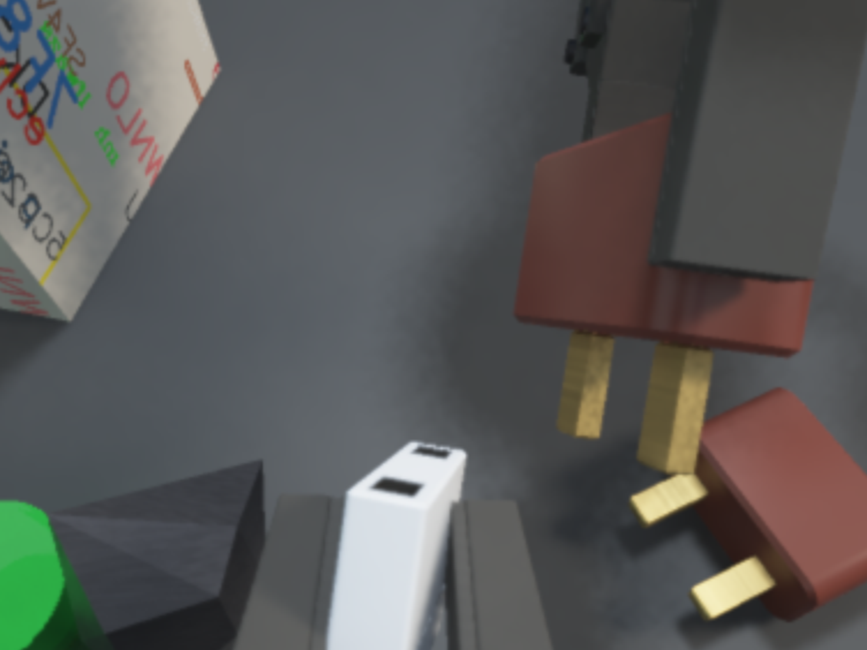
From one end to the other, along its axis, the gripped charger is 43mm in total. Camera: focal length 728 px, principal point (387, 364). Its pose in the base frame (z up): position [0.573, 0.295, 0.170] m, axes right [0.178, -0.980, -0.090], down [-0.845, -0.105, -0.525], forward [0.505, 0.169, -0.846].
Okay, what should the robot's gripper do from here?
Twist the gripped charger 28° clockwise, as seen from its tail end. Move the gripped charger 24.6 mm left and 24.9 mm toward the camera. Then slide it straight in.
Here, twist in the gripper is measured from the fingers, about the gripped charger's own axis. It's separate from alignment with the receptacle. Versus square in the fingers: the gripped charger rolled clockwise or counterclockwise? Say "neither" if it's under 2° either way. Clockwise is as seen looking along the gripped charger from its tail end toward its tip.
Counterclockwise
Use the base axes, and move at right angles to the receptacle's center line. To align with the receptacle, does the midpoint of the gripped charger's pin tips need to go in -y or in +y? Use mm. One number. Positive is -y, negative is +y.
-25.5
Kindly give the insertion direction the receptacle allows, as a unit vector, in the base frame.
[-0.82, 0.04, -0.57]
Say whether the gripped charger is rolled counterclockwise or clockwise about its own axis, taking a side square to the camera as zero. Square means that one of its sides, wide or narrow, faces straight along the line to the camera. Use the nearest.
Counterclockwise
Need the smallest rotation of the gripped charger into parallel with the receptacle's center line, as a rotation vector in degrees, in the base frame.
[0, 0, 0]
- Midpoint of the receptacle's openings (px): (417, 467)
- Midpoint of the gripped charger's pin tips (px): (615, 450)
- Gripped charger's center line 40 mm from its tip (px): (661, 171)
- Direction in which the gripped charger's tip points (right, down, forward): [-0.14, 0.99, 0.08]
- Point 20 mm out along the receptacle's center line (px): (441, 298)
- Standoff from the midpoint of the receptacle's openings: 2.3 mm
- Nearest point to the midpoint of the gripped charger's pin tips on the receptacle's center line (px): (419, 447)
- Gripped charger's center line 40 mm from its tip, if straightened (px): (661, 171)
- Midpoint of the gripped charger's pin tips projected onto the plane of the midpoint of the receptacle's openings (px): (613, 466)
